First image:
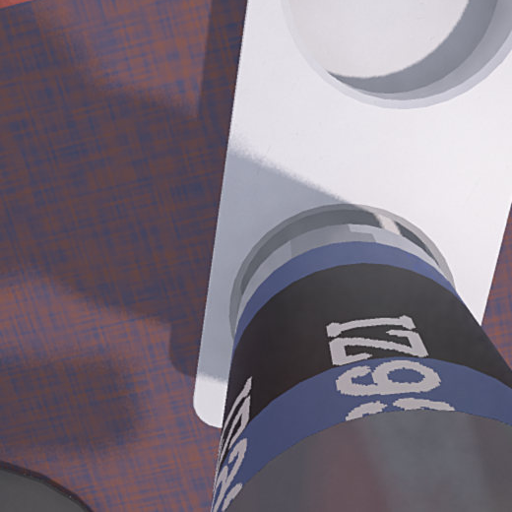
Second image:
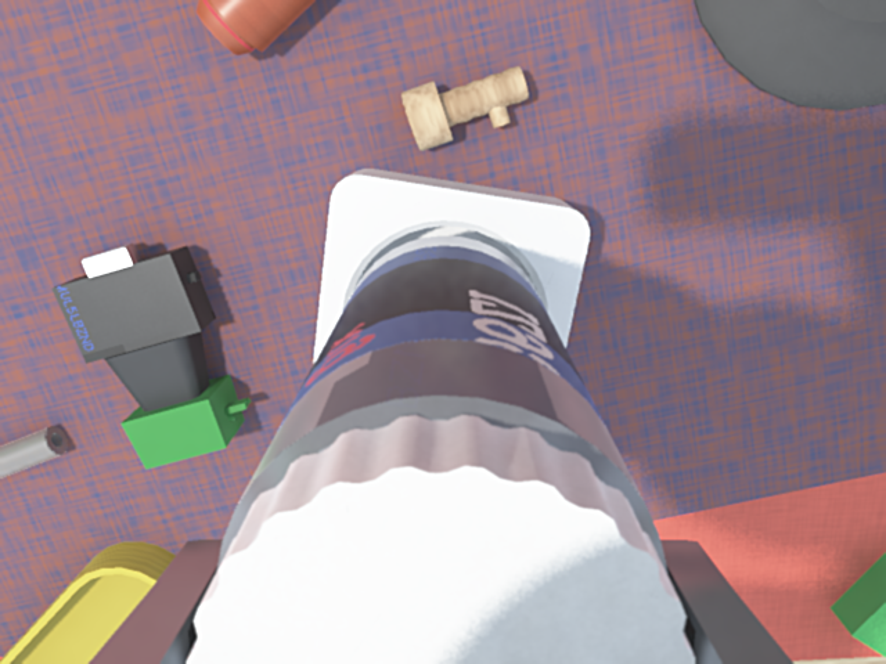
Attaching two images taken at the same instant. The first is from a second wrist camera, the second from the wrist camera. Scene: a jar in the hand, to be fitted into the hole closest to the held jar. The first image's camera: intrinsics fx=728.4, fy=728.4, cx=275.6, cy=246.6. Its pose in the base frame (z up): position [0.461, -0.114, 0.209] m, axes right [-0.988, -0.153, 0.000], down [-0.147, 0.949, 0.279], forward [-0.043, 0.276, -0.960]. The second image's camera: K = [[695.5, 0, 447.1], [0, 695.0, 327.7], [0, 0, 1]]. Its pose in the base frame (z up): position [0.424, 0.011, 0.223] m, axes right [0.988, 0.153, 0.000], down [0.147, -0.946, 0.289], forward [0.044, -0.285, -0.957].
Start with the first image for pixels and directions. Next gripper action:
It's lined up and straight, so push it straight in.
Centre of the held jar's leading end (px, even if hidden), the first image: (346, 328)
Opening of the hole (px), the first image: (343, 315)
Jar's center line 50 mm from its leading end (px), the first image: (371, 430)
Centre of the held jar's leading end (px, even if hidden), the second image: (445, 333)
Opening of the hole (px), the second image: (445, 324)
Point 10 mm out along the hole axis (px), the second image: (445, 334)
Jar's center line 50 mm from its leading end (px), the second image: (444, 402)
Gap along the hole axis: 9.2 mm
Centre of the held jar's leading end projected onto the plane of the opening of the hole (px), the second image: (445, 324)
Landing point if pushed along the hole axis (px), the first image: (343, 315)
